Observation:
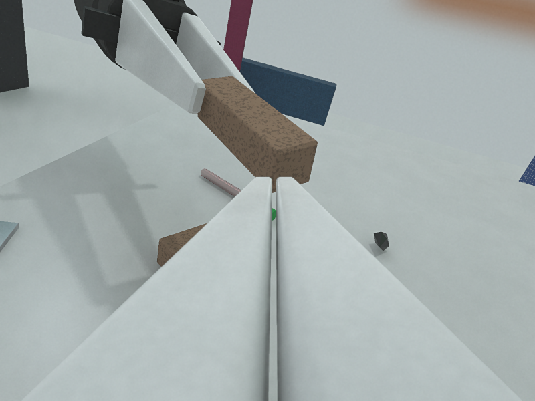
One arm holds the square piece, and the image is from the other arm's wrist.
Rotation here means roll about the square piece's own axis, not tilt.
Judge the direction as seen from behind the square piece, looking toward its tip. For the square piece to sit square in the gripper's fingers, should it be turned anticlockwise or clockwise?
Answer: Anticlockwise
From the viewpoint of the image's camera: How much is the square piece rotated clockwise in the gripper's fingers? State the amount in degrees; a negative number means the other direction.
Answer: -15
